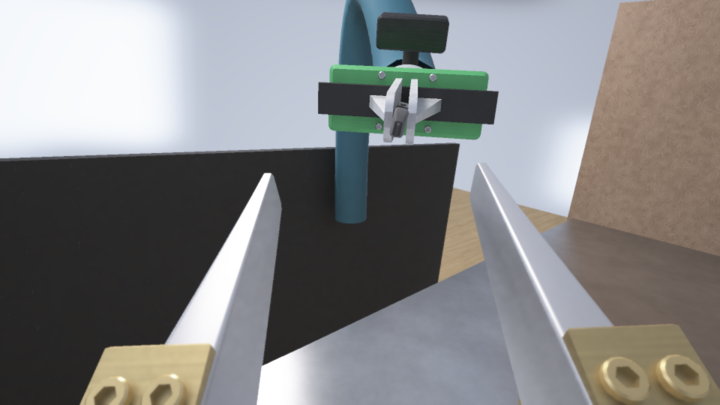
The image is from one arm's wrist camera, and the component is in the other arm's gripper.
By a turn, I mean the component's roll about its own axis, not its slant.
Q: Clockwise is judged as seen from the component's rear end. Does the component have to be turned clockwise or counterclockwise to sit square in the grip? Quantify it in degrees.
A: Clockwise, 10 deg
